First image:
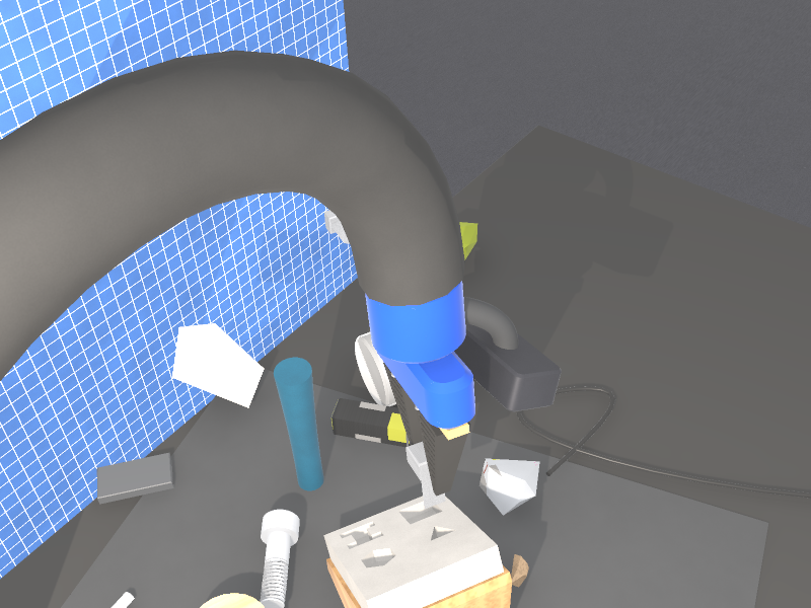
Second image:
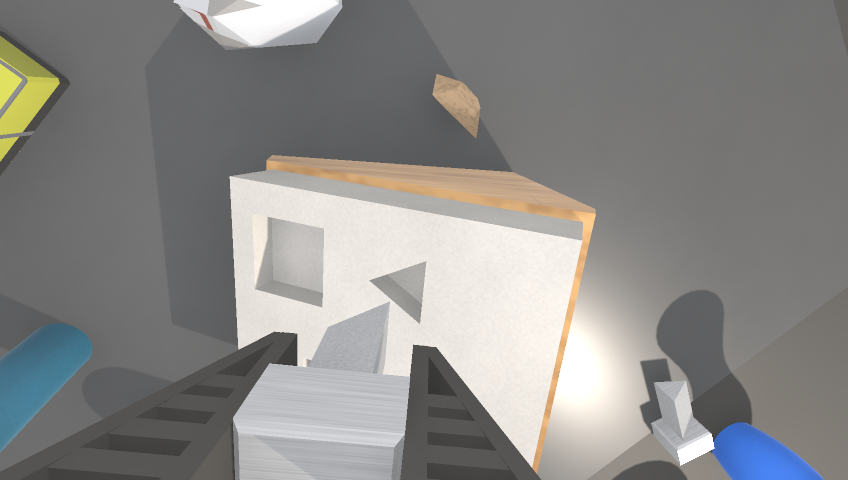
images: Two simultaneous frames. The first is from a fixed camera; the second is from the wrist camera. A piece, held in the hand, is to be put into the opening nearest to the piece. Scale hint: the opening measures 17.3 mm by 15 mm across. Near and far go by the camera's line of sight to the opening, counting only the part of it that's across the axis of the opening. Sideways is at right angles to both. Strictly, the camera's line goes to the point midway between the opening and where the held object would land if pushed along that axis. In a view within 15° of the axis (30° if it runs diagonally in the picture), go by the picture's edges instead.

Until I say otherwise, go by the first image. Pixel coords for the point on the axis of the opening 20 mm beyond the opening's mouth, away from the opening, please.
x=432, y=503

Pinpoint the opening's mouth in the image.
x=440, y=532

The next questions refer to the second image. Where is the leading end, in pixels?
x=367, y=330

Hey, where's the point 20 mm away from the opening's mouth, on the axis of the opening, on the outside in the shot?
x=367, y=323

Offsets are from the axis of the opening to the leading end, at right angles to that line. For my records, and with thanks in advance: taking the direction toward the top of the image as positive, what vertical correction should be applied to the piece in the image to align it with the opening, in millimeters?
+1 mm

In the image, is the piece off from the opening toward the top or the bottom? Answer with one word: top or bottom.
bottom

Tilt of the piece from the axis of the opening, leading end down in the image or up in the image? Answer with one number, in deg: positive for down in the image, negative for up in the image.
-14

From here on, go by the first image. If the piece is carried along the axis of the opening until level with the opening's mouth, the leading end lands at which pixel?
x=440, y=533

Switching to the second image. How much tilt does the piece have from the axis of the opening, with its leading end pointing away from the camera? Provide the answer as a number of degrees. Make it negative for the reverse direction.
13

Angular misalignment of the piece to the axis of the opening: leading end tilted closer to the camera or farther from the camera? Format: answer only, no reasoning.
Farther

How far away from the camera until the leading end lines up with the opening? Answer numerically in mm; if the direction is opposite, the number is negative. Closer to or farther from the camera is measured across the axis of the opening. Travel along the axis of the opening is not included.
0

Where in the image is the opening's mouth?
x=404, y=289

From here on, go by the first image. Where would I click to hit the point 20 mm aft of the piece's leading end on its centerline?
x=429, y=476

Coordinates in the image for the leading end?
x=432, y=500

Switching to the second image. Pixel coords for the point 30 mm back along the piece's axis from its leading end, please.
x=334, y=437

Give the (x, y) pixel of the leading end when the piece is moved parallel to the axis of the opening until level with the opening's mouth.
x=408, y=291
